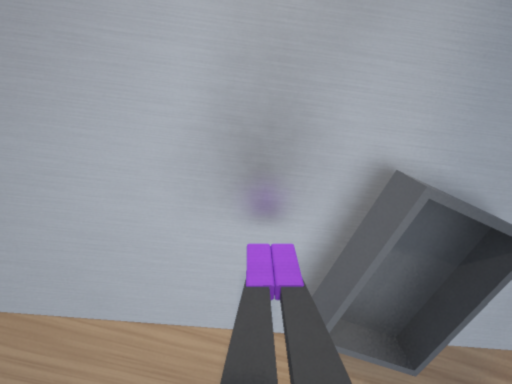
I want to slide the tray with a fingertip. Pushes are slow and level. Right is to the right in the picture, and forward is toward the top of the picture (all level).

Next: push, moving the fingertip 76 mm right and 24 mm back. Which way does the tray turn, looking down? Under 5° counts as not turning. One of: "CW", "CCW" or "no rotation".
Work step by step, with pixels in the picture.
The push goes from (270, 250) to (417, 289).
In the picture, it goes mostly right.
The center of mass is at (403, 276). Projected to the push's height, it's at (413, 289).
The push's line passes through the center of mass.
Pushing right, through the center of mass, slides it with almost no turn.
Answer: no rotation

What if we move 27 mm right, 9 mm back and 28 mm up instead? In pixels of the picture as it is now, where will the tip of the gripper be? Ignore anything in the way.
(344, 312)
